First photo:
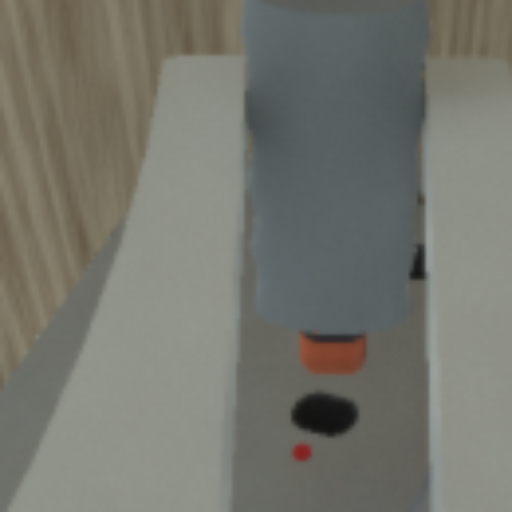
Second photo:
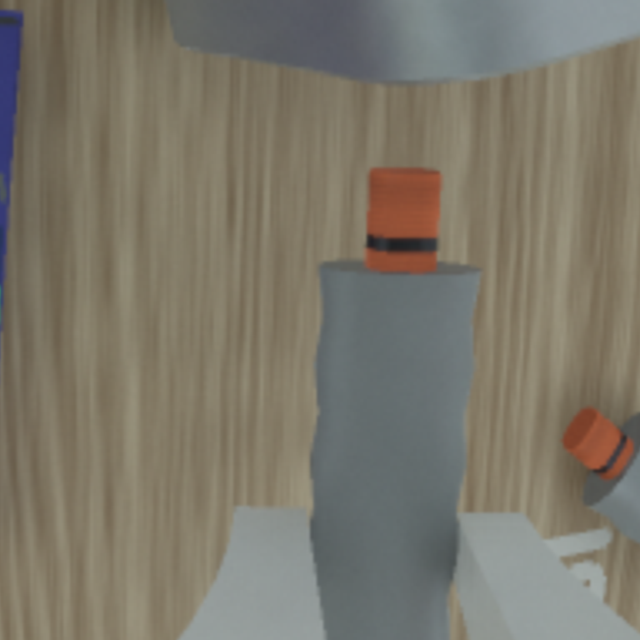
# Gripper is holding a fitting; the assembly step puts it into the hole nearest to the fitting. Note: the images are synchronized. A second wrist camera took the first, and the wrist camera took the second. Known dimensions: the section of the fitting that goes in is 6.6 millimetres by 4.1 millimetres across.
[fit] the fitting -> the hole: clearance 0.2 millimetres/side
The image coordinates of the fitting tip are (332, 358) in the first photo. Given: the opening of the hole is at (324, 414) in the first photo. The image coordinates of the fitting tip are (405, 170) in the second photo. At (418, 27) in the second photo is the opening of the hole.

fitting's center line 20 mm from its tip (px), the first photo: (333, 235)
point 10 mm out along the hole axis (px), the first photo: (302, 355)
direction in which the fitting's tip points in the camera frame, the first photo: [0.01, 0.67, 0.75]
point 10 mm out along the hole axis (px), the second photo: (437, 133)
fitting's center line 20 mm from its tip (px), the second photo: (393, 384)
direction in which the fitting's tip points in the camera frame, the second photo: [0.02, -0.96, -0.28]
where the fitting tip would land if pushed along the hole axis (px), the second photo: (380, 40)
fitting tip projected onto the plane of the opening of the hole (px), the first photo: (358, 430)
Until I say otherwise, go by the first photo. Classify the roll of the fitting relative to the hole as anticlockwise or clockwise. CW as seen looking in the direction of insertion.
anticlockwise
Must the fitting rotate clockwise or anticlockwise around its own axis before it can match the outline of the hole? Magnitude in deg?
23° clockwise
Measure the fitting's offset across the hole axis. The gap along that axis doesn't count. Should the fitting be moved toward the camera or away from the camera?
away from the camera
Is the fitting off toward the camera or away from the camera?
toward the camera
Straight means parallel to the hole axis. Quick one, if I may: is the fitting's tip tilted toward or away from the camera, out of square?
Away
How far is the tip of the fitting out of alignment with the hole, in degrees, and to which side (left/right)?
11 degrees, left
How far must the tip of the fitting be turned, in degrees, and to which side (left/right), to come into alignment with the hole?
11 degrees, right
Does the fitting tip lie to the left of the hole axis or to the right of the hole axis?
right
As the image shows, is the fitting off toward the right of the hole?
Yes
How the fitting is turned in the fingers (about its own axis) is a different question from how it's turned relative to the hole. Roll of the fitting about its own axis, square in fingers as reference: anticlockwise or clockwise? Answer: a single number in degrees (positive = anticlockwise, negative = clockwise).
-2
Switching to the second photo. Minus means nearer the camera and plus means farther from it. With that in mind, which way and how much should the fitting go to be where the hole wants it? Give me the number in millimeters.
+3.0 mm
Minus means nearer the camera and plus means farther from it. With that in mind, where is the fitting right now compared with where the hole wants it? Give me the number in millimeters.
-3.0 mm
